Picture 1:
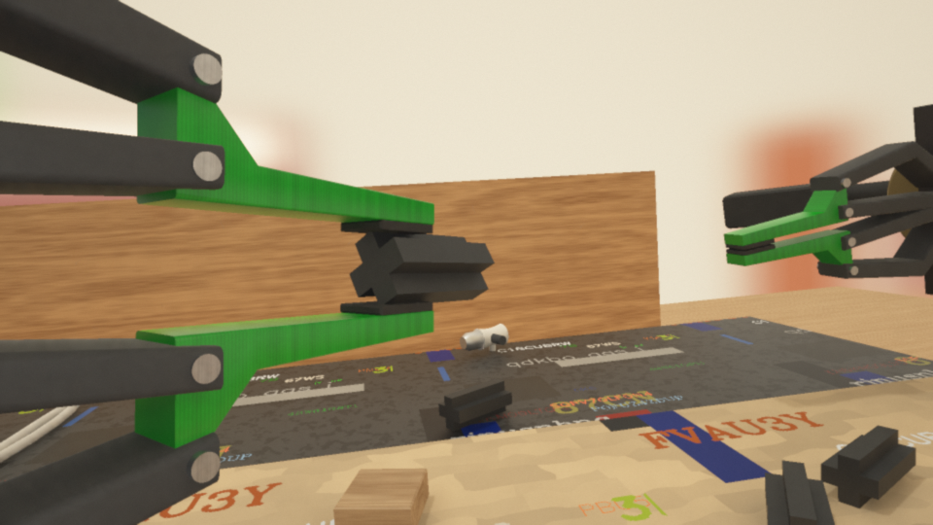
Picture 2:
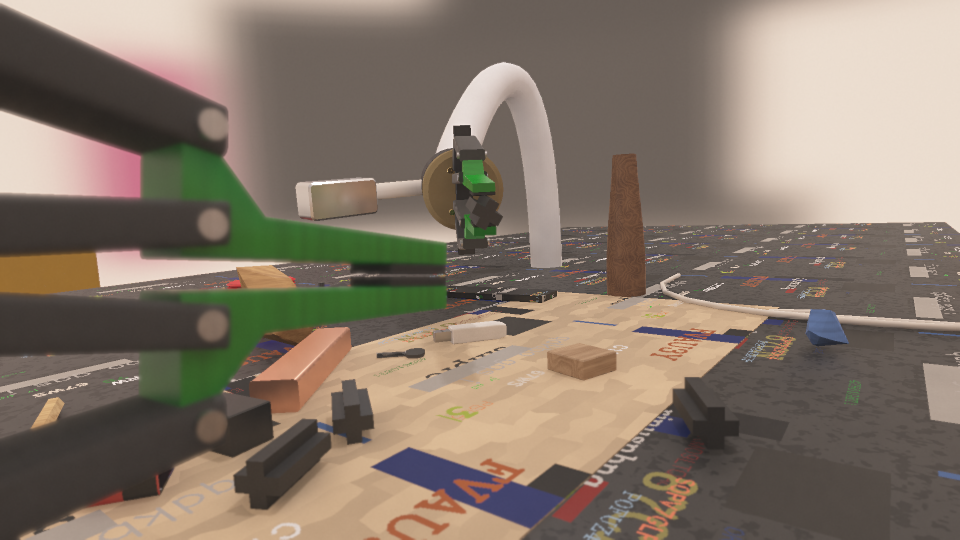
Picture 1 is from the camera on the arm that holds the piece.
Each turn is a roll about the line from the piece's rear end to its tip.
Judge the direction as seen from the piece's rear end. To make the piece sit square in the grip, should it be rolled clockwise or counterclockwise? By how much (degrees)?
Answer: 30 deg clockwise

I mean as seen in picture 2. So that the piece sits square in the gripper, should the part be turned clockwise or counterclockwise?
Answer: counterclockwise
